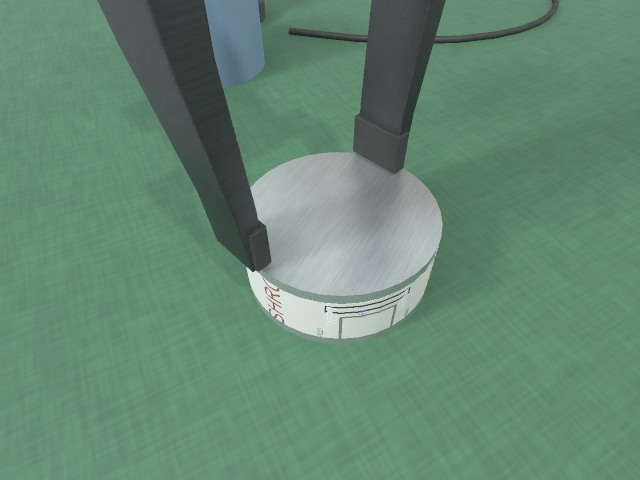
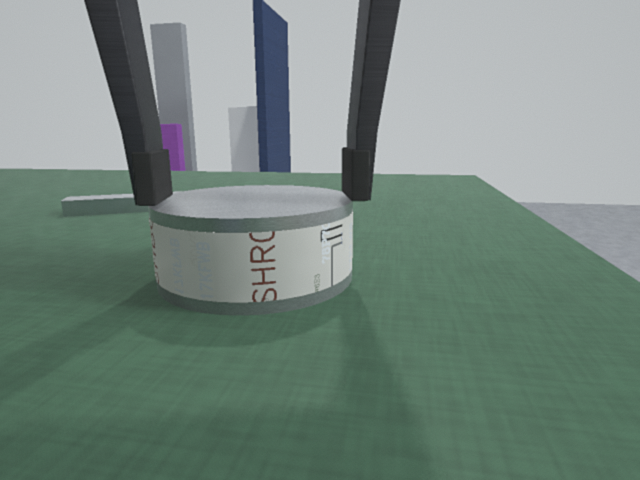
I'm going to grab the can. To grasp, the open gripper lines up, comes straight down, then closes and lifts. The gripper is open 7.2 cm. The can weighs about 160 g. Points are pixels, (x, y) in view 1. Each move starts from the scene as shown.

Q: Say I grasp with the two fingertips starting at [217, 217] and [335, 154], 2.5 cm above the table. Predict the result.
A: It slips out as the fingers close.

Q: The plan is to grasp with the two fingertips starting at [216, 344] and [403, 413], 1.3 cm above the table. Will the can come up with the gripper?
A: No

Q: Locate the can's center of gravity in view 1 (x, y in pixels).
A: [338, 240]
